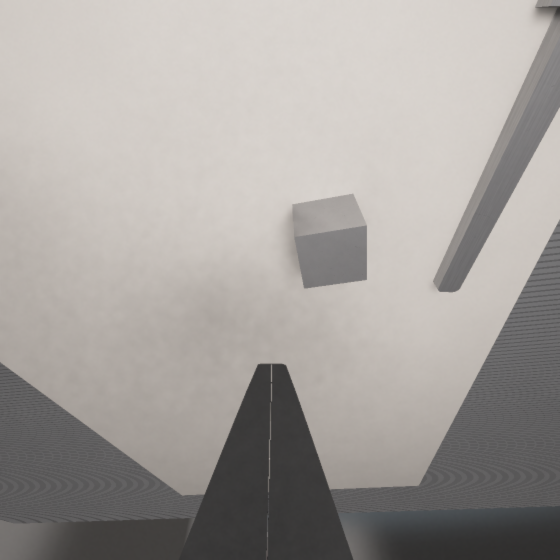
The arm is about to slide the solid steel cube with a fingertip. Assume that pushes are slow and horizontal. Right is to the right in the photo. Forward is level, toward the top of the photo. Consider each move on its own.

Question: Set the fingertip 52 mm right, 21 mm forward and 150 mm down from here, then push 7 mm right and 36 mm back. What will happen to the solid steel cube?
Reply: It slides, and turns clockwise by about 20° (seen from above).

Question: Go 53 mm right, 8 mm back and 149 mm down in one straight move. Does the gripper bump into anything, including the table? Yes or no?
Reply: Yes

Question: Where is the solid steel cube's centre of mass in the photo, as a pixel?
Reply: (328, 241)
